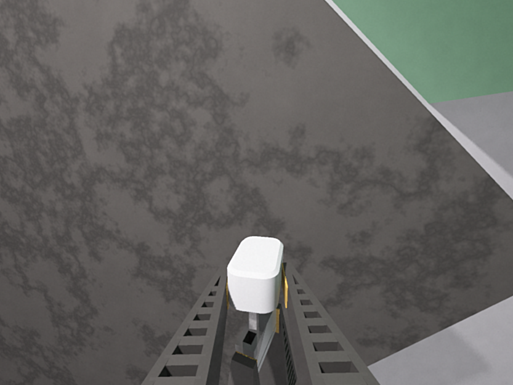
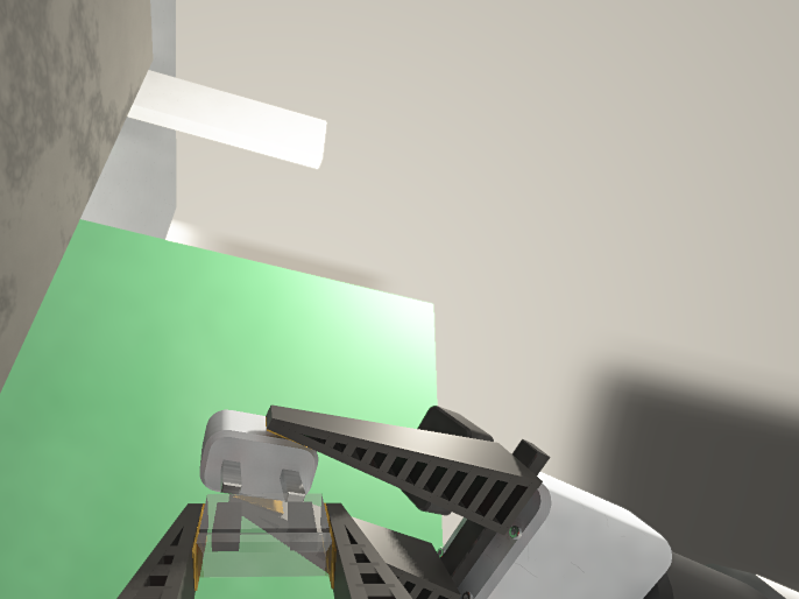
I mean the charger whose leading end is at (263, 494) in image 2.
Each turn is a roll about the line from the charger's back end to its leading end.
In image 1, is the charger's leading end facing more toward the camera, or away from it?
Away

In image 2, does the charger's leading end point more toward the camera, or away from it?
Toward

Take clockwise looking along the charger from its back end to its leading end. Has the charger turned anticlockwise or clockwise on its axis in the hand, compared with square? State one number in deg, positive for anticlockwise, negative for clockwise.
-11
